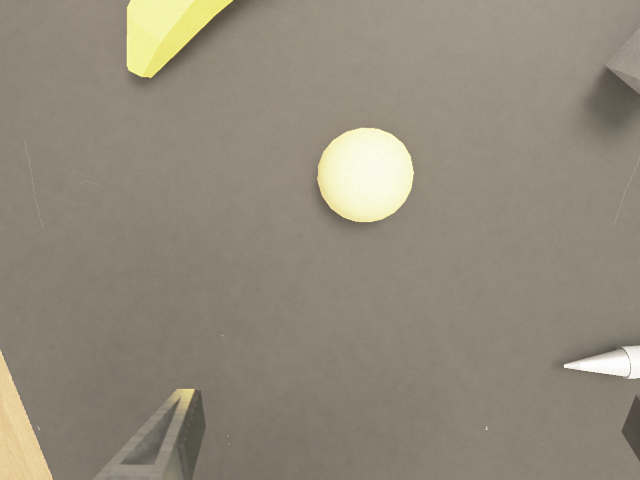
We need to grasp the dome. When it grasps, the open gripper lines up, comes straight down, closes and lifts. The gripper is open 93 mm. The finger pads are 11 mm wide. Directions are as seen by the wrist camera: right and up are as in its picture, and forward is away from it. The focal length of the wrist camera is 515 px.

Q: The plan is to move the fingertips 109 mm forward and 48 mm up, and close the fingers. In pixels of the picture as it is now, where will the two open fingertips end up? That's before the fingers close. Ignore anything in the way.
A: (260, 215) and (476, 217)

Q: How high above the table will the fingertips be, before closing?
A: 14 mm

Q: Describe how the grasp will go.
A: It slips out of the fingers as they lift.

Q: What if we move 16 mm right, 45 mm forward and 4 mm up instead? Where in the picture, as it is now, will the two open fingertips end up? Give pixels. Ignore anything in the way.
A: (289, 347) and (591, 350)

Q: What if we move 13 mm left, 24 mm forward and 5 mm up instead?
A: (173, 360) and (522, 363)

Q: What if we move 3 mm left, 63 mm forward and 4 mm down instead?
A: (235, 359) and (507, 362)

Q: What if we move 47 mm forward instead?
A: (237, 359) and (537, 362)
